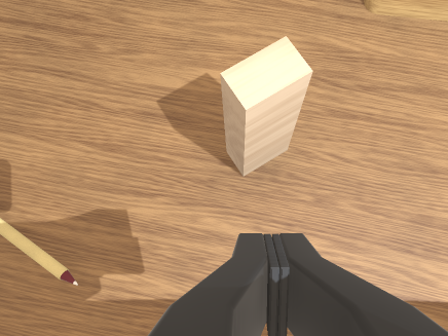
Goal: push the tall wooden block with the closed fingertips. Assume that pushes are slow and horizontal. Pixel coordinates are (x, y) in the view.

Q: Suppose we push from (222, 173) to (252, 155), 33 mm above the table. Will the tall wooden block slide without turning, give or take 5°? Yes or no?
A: No
